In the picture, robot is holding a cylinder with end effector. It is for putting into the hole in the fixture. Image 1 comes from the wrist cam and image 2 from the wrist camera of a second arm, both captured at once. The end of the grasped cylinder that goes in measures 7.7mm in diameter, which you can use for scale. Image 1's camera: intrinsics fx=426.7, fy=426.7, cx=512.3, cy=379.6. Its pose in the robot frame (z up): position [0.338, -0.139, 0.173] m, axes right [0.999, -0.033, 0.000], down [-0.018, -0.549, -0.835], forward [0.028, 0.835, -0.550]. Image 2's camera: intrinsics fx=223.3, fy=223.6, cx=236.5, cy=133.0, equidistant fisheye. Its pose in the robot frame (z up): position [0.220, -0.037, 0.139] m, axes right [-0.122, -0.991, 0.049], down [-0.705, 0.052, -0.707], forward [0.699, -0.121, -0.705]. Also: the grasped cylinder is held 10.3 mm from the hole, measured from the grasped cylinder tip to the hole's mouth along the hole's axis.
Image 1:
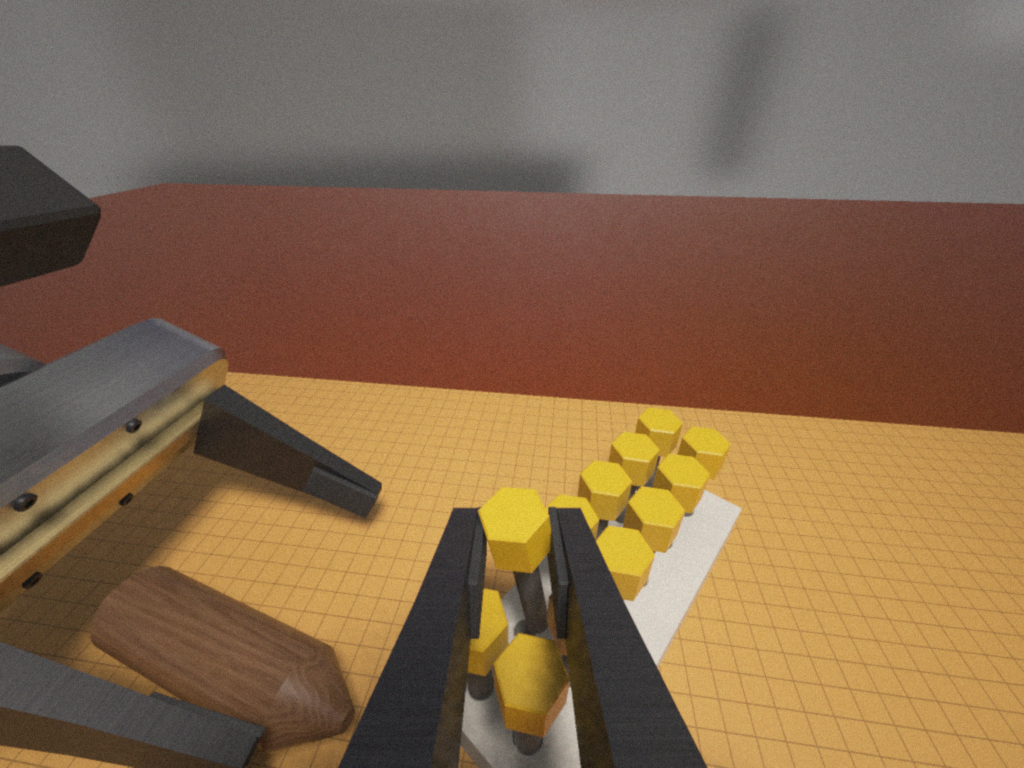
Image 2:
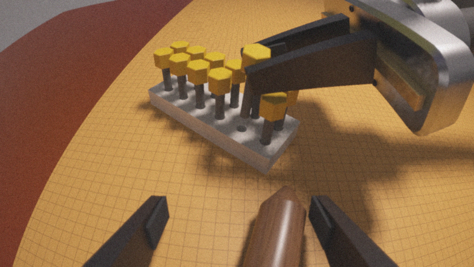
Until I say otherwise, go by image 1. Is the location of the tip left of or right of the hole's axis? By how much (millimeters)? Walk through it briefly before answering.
Tip at (537, 621), hole at (525, 630)
Gap along the axis ≈ 10.3 mm
Pushed straight in, it lands at (536, 637)
Its miss has a component of 11.8 px right
Scale that way ≈ 2.89 px/mm
Offset = 11.8 / 2.89 = 4.1 mm
Final answer: Right, 4.1 mm
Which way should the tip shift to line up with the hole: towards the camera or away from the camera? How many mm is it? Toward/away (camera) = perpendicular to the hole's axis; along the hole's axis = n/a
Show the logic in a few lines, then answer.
Image 1: tip at (537, 621), hole at (525, 630)
Image 2: tip at (244, 115), hole at (241, 128)
Let g be the gap along the axis, d the offset away from image 1's camera, and s the offset to the right in image 1
s ≈ 4.1 mm
In image 1 it looks 2.8 mm out along the axis: 0.44 g + 0.9 d - 0.02 s = 2.8
In image 2 it looks 10.4 mm out along the axis: 0.73 g - 0.06 d + 0.68 s = 10.4
Solving: g = 10.3 mm, d = -1.8 mm
Final answer: Away, 1.8 mm
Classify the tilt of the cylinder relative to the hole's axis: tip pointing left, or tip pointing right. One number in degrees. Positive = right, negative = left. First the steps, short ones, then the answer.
Tip at (537, 621)
50 mm back along its center line: (516, 531)
If it were straight, that would be at (543, 523)
The difference has a component of 26.4 px left
At about 3.76 px/mm, that's 26.4 / 3.76 = 7.0 mm
Its top leans asin(7.0 / 50) = 8° that way, so its tip points right
Final answer: +8
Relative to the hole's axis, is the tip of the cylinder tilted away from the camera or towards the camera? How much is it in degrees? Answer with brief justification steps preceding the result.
If it were straight, the cylinder would be seen about 27° from end-on
It's seen about 25° from end-on
Its top leans 27 - 25 = 2° towards the camera, so its tip points away from the camera
Final answer: Away, 2°
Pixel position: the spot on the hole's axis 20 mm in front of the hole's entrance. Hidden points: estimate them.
(526, 598)
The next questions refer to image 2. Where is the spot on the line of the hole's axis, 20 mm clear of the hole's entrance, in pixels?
(243, 108)
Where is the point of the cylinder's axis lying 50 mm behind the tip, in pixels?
(255, 61)
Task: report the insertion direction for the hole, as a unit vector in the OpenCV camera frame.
[-0.05, 0.71, 0.71]
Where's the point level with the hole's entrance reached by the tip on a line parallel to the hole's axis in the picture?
(243, 124)
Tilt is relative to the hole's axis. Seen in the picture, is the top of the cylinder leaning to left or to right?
right
